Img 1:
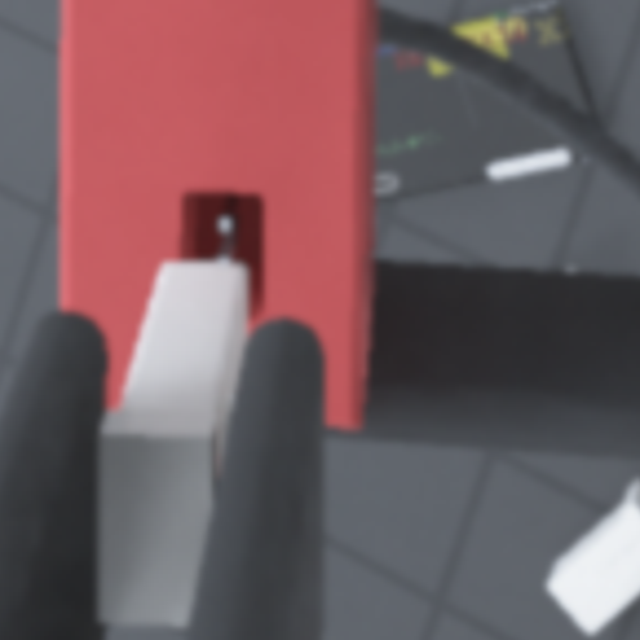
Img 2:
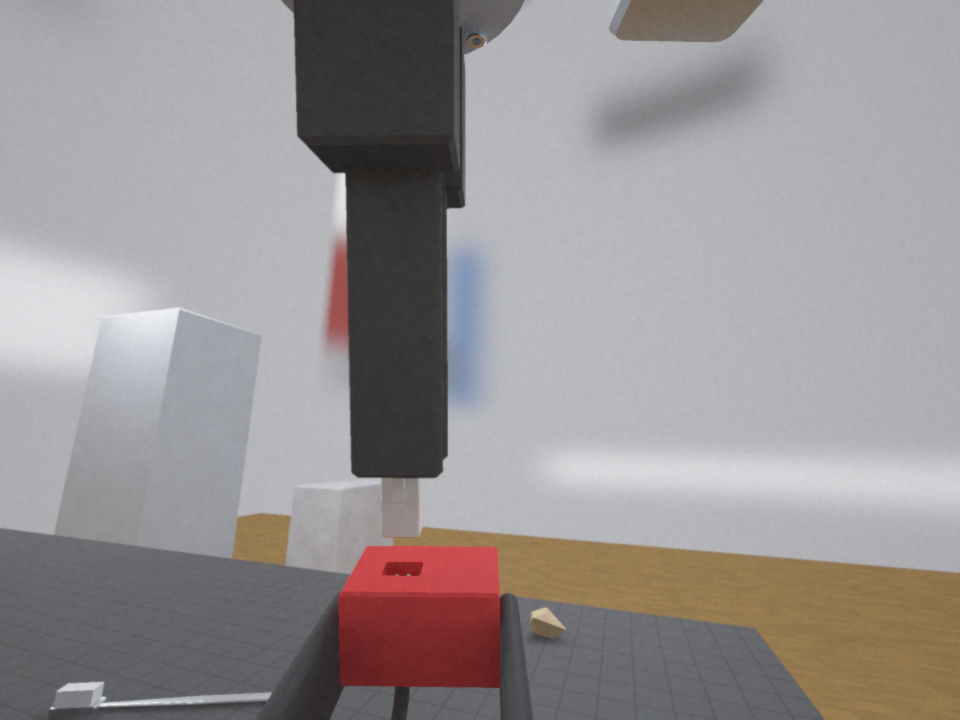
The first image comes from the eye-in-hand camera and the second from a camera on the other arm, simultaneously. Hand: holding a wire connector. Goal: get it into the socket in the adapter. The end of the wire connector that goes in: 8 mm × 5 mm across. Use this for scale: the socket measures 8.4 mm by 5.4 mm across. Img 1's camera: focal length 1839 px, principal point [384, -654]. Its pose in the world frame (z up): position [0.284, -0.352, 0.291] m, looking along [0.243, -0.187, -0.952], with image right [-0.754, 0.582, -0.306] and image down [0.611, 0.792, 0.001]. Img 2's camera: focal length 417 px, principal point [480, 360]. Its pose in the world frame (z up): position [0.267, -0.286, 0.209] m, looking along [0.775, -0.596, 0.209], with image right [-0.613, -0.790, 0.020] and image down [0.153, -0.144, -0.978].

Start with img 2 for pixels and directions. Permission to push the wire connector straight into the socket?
Yes. It's lined up and straight, so slide it straight in.
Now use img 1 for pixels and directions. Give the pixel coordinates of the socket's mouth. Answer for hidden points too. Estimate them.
[221, 256]
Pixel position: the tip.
[204, 327]
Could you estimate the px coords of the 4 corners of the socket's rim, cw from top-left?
[180, 190], [265, 192], [263, 322], [179, 320]
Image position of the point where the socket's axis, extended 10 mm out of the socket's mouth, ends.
[200, 345]
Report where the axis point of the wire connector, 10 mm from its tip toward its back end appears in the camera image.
[179, 431]
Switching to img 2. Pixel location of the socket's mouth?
[402, 568]
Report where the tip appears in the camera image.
[402, 532]
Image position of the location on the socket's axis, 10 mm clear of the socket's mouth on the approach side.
[402, 524]
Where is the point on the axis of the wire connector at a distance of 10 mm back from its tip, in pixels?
[401, 487]
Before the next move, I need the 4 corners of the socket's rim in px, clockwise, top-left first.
[386, 561], [423, 562], [420, 575], [380, 575]
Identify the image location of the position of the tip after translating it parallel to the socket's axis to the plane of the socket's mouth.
[402, 568]
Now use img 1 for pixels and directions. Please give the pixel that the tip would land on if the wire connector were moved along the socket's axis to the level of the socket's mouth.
[221, 256]
